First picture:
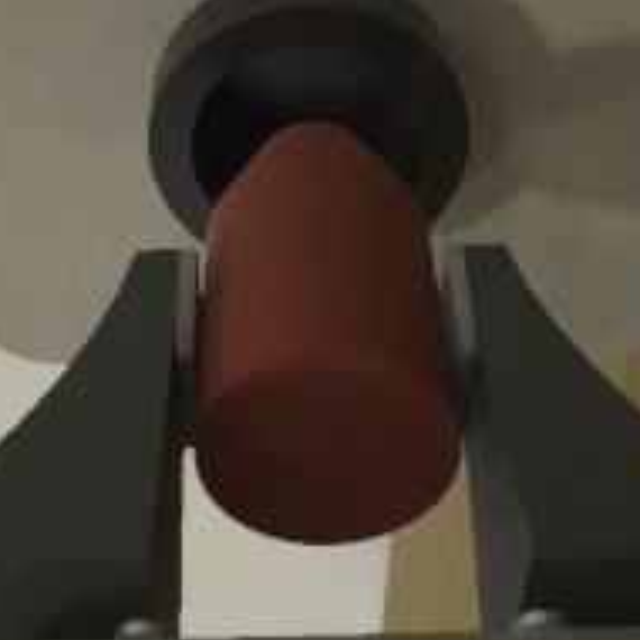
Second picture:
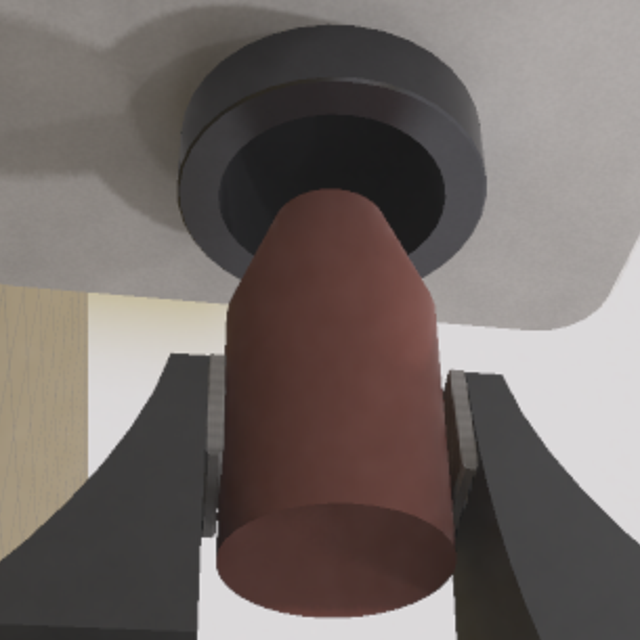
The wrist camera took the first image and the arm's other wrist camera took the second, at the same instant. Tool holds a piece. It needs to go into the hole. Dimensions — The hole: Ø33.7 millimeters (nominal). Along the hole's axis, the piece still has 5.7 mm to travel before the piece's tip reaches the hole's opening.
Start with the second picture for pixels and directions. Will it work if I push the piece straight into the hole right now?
Yes. It's lined up and straight, so guide it straight in.
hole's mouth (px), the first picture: (309, 150)
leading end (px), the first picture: (313, 172)
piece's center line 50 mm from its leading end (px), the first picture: (326, 421)
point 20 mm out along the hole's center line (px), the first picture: (313, 232)
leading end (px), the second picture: (329, 229)
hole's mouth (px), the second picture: (332, 202)
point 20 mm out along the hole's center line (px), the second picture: (334, 304)
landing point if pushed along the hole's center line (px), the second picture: (328, 201)
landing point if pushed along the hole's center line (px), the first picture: (312, 150)
